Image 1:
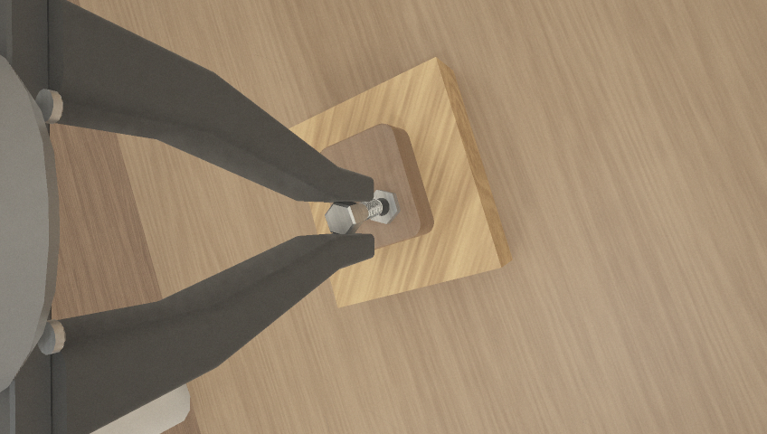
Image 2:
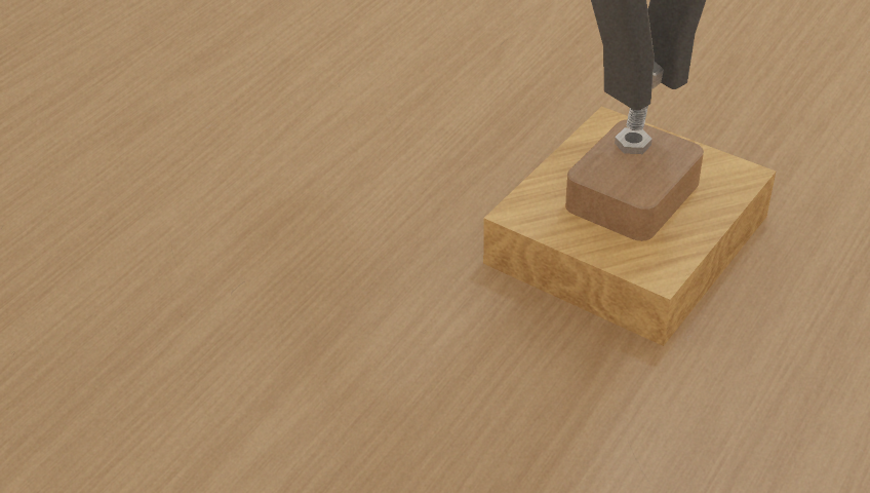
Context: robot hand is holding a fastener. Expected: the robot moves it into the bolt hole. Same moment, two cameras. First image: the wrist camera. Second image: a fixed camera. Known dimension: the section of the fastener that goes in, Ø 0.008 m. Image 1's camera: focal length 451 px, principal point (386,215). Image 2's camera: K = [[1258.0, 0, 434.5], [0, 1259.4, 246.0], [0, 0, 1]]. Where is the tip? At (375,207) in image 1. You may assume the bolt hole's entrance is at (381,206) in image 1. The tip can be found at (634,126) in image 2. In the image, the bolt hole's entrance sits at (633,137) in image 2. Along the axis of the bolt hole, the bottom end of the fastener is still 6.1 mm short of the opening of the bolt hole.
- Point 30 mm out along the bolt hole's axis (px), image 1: (347,209)
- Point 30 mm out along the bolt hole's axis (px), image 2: (639,81)
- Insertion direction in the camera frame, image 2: [0.02, 0.75, 0.66]
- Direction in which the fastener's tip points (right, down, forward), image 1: [0.43, -0.17, 0.88]
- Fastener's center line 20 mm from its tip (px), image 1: (352,215)
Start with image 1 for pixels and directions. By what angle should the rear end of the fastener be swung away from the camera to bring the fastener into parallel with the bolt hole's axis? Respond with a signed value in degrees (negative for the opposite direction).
0
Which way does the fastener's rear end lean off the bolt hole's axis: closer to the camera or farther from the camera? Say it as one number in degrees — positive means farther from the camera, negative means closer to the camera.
0
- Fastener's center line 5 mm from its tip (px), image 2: (636,116)
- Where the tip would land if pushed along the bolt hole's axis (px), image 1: (381,206)
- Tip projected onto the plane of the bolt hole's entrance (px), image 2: (633,137)
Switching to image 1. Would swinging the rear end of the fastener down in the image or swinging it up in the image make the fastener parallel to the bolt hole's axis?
Up
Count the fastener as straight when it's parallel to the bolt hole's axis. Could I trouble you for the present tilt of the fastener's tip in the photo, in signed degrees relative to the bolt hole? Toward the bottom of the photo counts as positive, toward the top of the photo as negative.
-7°
